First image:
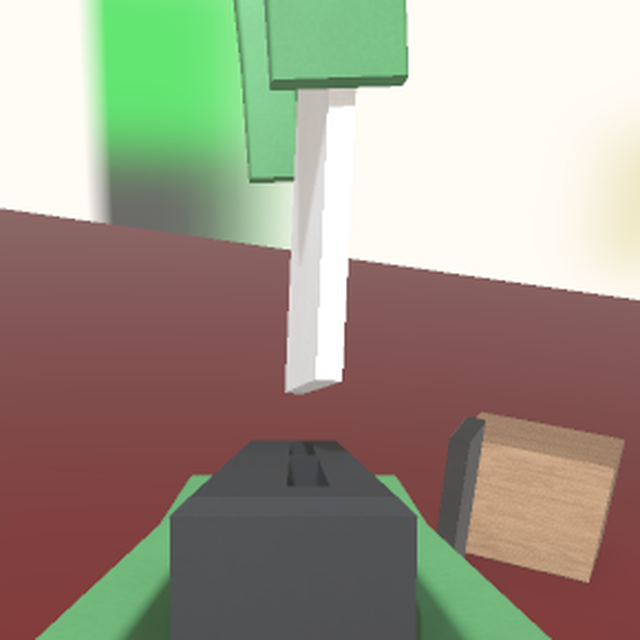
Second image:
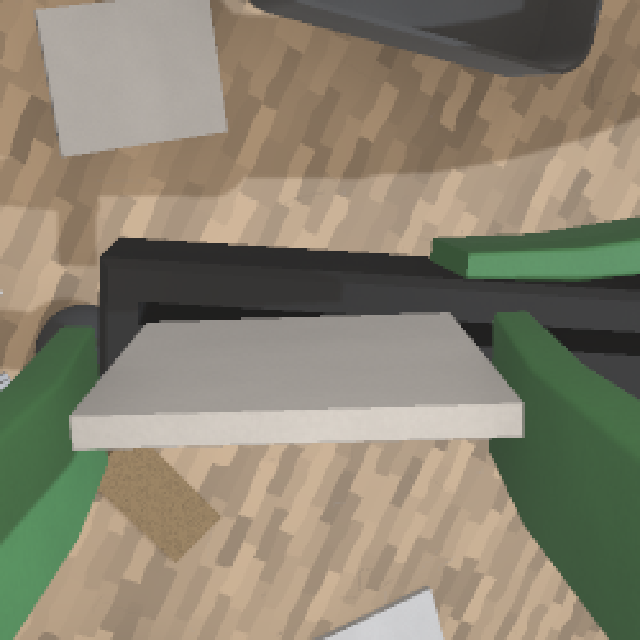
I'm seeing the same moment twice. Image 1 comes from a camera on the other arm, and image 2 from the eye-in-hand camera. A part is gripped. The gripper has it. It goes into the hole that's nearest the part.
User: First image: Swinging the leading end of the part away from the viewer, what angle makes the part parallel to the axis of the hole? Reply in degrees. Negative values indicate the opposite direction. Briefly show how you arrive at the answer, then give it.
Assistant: If it were straight, the part would be seen about 91° from end-on
It's seen about 93° from end-on
Its rear end leans 93 - 91 = 2° away from the viewer, so its leading end points toward the viewer
Final answer: 2

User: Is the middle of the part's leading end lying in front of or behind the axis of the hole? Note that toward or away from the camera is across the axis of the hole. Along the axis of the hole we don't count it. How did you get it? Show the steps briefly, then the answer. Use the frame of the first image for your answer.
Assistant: The first image: leading end at [309, 388], hole at [301, 447]
The second image: leading end at [298, 328], hole at [282, 322]
Let g be the gap along the axis, d the offset away from the first image's camera, and s the offset to the right in the first image
s ≈ 1.6 mm
In the first image it looks 12.3 mm out along the axis: 1.0 g + 0.05 d = 12.3
In the second image it looks 3.1 mm across the axis (right is positive): -0.99 d + 0.13 s = 3.1
Solving: g = 12.4 mm, d = -2.9 mm
Final answer: in front

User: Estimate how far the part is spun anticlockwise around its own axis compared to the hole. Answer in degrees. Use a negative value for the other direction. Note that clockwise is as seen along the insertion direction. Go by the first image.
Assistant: 6

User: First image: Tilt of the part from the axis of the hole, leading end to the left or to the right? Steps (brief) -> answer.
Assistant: Leading end at [309, 388]
50 mm back along its center line: [320, 136]
If it were straight, that would be at [309, 133]
The difference has a component of 10.8 px to the right
At about 5.01 px/mm, that's 10.8 / 5.01 = 2.2 mm
Its rear end leans asin(2.2 / 50) = 3° that way, so its leading end points to the left
Final answer: left

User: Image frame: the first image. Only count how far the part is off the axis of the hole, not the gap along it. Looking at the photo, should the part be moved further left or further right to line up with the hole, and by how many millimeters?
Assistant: Further left, 1.6 mm

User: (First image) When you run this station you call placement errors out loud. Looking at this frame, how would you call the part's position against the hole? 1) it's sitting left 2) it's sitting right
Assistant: 2

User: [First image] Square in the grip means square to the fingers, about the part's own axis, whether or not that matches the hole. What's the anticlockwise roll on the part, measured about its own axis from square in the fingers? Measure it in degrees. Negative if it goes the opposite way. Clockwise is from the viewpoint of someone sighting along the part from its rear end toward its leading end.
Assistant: 0

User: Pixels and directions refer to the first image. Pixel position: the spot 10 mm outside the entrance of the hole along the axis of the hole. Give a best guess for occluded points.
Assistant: [301, 400]

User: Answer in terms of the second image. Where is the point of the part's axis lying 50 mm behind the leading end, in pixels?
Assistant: [296, 386]

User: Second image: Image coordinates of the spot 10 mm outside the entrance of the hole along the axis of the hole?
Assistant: [282, 332]

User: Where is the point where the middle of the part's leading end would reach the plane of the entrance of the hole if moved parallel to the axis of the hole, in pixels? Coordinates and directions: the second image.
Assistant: [296, 315]

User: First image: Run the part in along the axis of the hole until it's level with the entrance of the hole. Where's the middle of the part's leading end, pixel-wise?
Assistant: [309, 448]
